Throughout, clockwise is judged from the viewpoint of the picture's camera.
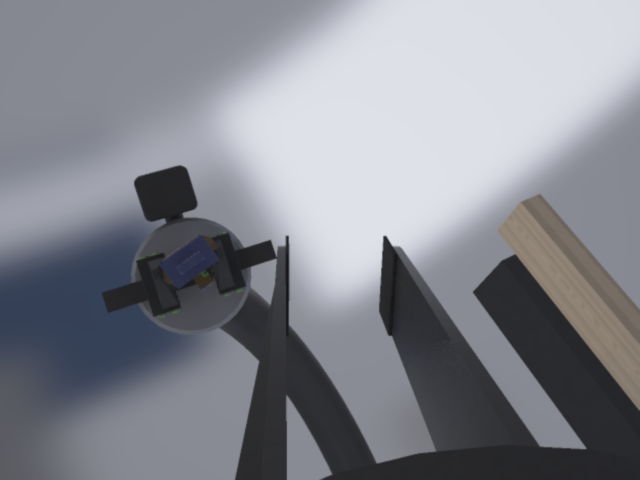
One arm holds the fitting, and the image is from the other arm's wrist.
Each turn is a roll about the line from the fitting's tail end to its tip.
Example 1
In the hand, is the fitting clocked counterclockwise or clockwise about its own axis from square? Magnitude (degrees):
counterclockwise, 18°
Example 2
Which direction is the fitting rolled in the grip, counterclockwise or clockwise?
counterclockwise
